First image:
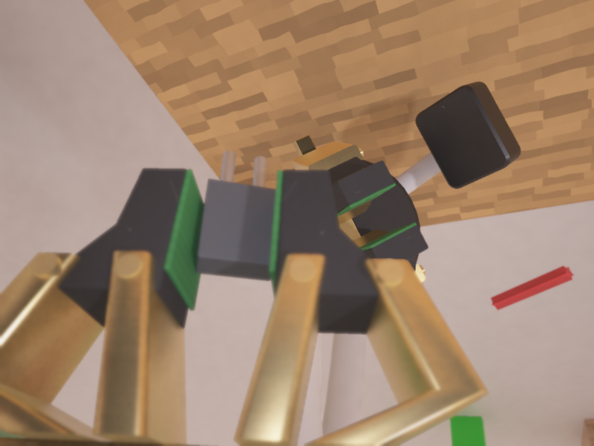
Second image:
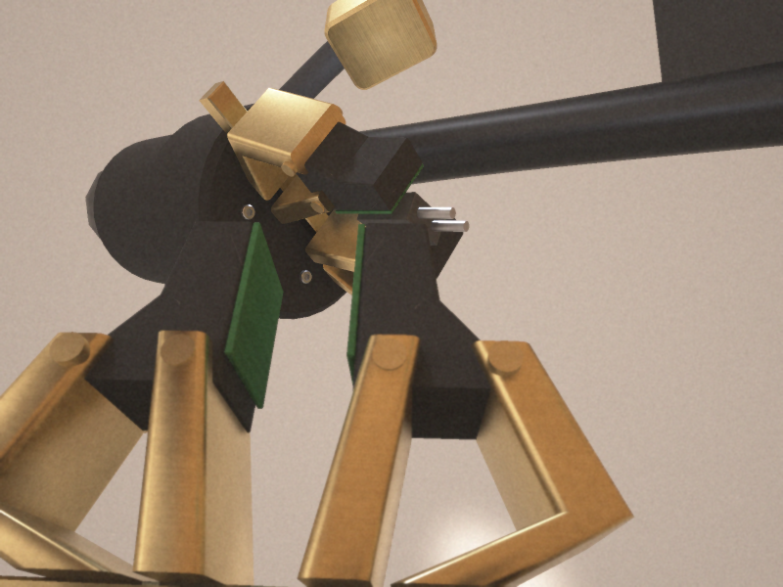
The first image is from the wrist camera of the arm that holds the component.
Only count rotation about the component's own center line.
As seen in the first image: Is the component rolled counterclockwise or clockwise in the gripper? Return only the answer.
clockwise
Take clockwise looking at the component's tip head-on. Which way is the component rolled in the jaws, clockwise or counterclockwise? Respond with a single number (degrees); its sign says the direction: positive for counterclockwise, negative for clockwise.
17
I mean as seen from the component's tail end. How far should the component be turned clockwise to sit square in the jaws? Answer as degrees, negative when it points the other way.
-17
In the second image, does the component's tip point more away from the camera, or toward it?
toward
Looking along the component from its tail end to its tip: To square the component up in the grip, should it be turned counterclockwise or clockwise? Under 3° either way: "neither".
counterclockwise
